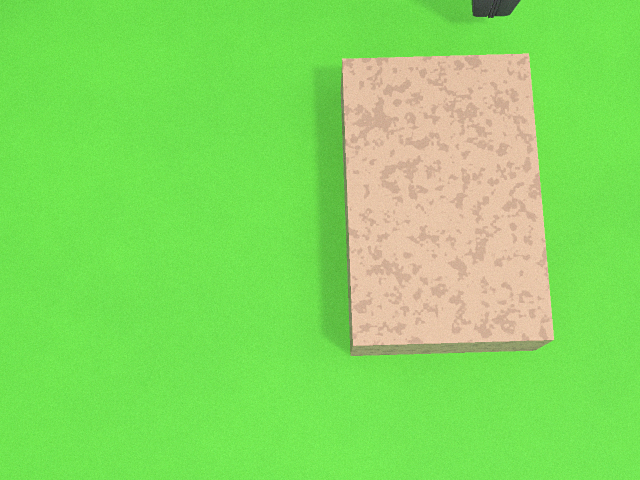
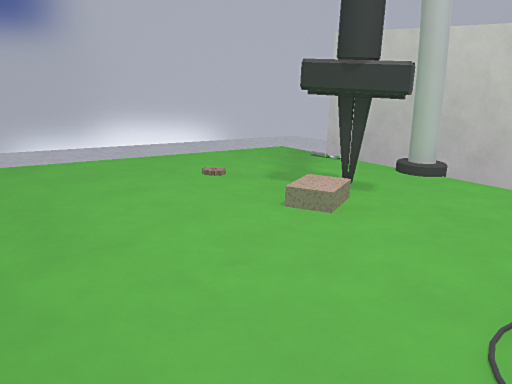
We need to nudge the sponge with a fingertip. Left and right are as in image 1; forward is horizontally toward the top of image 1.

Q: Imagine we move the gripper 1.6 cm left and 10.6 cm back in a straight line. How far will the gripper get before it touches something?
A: About 1.9 cm
